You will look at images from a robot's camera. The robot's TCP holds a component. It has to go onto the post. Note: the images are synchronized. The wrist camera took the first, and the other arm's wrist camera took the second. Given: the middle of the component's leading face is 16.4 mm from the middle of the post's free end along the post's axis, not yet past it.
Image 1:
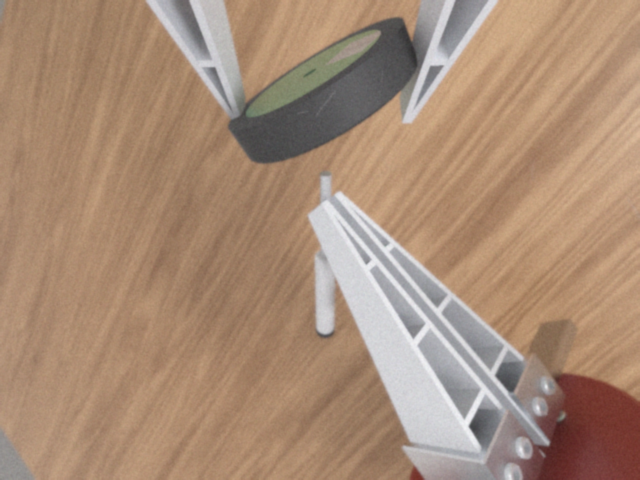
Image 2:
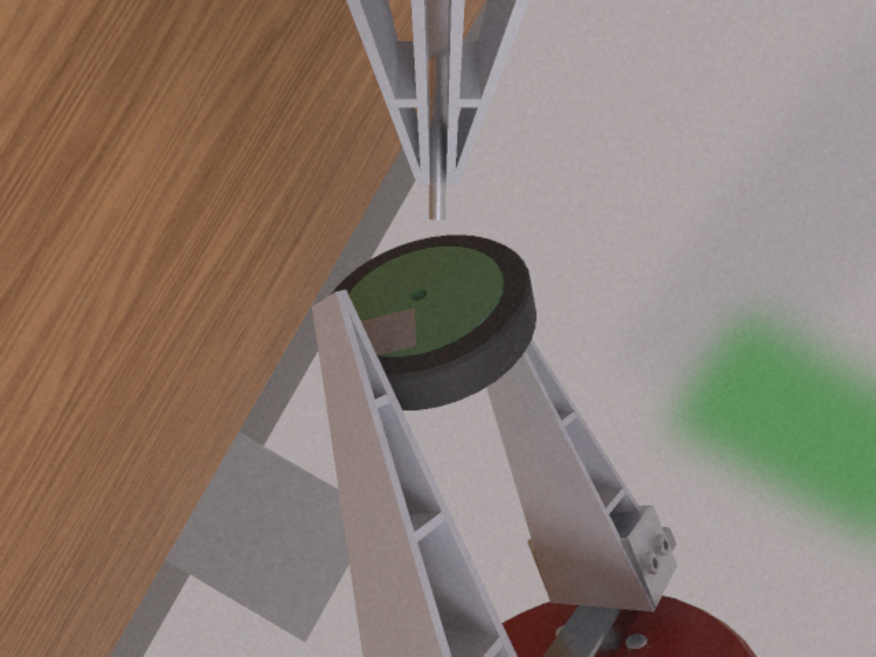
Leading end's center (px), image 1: (328, 108)
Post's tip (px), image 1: (325, 173)
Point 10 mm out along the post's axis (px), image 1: (325, 139)
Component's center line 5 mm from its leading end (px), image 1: (318, 90)
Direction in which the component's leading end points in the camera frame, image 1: [0.48, 0.71, 0.51]
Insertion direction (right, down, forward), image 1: [0.01, 0.78, 0.63]
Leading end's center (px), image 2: (418, 294)
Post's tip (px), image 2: (437, 219)
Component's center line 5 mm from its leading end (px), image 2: (425, 312)
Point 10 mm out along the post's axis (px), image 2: (436, 267)
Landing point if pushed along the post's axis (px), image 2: (418, 217)
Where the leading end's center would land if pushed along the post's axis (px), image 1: (327, 166)
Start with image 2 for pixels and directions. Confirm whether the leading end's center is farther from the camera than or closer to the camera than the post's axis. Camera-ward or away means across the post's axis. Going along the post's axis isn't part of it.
Farther
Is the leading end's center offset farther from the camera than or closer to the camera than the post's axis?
Farther
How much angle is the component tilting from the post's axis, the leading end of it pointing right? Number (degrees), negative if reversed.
-16
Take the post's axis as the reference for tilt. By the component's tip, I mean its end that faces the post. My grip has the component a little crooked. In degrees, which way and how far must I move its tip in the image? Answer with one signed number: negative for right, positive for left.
-16°
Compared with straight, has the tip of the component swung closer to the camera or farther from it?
closer
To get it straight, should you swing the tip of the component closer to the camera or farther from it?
farther
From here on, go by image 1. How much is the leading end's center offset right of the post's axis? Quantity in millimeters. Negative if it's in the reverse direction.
0.6
